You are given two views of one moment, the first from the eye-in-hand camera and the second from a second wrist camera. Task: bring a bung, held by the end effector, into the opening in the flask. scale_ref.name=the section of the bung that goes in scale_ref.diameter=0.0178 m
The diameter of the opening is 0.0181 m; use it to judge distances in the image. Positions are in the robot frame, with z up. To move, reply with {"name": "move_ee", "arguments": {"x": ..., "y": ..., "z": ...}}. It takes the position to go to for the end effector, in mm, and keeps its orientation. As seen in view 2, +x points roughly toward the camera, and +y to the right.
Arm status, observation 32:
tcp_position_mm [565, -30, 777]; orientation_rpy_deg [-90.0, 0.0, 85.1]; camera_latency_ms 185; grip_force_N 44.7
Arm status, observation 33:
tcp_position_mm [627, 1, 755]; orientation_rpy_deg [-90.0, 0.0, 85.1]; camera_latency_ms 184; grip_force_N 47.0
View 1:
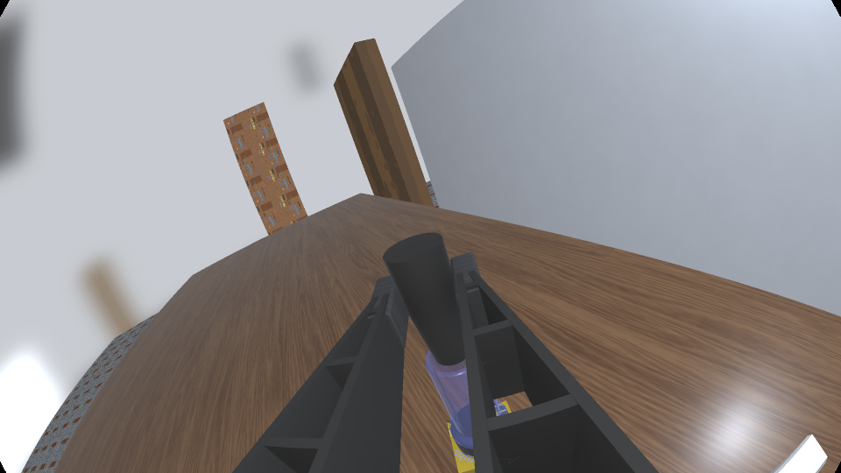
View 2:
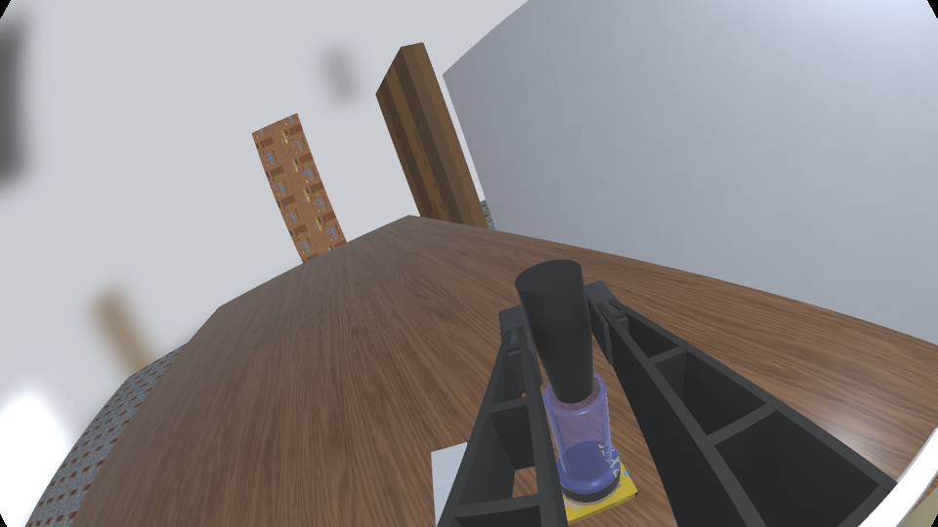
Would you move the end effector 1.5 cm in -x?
{"name": "move_ee", "arguments": {"x": 612, "y": 1, "z": 755}}
